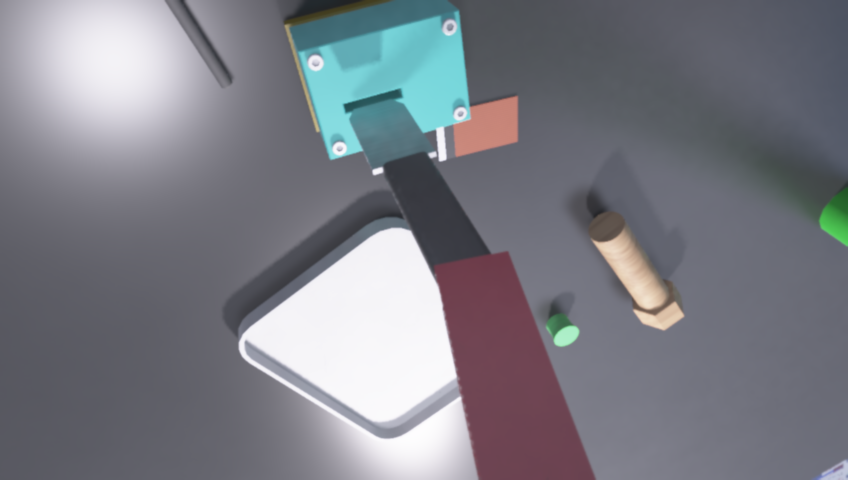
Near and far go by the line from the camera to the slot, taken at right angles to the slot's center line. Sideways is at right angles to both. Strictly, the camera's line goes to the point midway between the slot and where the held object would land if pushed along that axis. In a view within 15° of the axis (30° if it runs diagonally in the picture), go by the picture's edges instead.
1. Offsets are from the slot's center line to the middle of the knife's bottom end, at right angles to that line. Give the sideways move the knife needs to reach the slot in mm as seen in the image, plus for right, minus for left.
+1 mm
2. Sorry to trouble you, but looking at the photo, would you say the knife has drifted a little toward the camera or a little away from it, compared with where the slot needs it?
toward
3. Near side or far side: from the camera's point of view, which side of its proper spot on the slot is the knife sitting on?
Near side
